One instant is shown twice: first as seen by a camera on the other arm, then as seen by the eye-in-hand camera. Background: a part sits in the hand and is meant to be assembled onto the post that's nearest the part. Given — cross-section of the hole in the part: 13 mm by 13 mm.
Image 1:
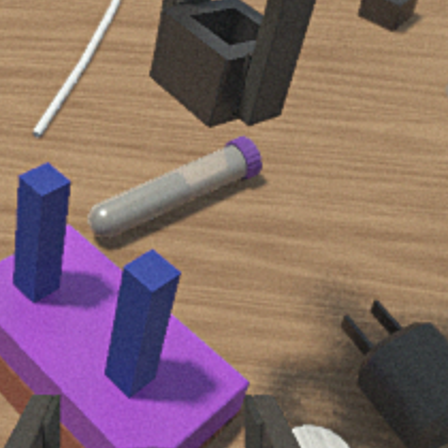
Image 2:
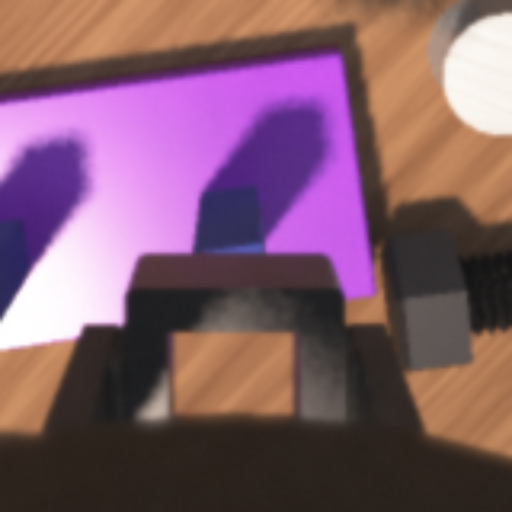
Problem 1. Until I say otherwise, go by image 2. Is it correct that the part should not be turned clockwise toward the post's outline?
Yes
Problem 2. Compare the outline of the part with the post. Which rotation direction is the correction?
Counterclockwise
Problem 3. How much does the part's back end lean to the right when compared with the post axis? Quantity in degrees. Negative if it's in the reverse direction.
0
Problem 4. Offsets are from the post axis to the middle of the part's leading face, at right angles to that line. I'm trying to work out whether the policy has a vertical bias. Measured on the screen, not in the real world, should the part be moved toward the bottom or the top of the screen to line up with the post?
Bottom
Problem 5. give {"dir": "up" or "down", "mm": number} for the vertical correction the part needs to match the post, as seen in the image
{"dir": "down", "mm": 7}
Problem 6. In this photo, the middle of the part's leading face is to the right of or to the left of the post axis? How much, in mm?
0 mm
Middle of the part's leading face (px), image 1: x=214, y=91
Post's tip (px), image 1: x=152, y=269
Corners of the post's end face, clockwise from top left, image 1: x=123, y=266, x=152, y=248, x=181, y=272, x=152, y=292
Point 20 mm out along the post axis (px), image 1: x=164, y=213
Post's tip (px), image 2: x=231, y=284
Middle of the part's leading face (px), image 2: x=233, y=353
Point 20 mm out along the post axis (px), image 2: x=231, y=323
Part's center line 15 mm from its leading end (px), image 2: x=234, y=396
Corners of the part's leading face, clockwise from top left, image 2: x=135, y=252, x=332, y=252, x=332, y=454, x=133, y=454
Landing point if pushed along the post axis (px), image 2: x=234, y=237
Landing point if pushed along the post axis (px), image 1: x=174, y=260
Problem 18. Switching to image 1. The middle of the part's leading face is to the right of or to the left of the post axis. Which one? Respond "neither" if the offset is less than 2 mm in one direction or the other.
Right
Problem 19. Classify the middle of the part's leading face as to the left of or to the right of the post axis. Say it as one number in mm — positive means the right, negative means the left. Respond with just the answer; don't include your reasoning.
5
